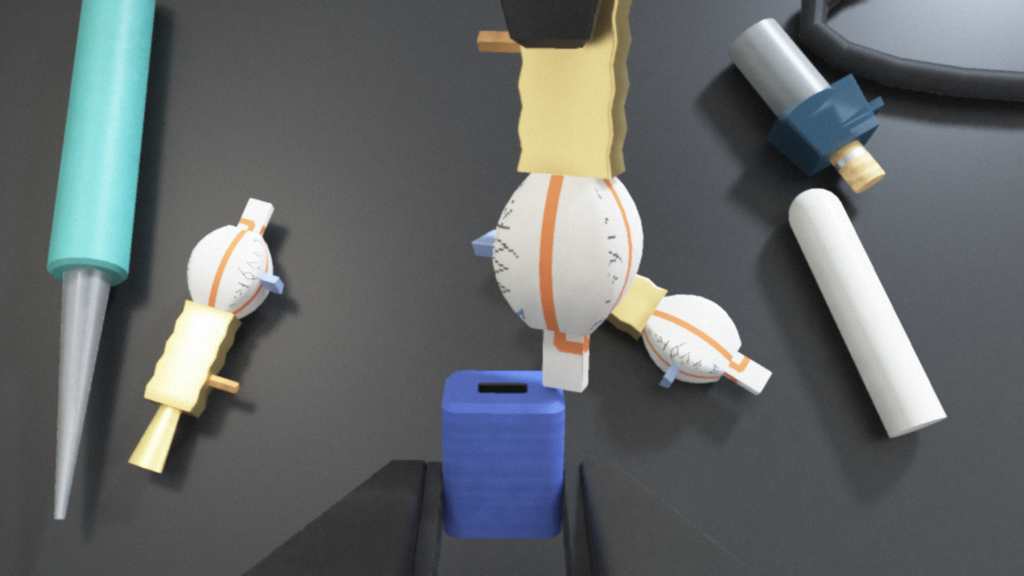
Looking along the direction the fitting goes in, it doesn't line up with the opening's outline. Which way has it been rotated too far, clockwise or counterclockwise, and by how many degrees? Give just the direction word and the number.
clockwise 23
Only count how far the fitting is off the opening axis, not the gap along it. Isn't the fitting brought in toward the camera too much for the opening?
Yes
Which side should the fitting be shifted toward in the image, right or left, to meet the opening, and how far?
Left, 7.7 mm
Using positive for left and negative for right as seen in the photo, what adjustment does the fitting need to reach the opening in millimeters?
+7.7 mm
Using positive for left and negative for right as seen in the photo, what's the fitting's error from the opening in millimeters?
-7.7 mm
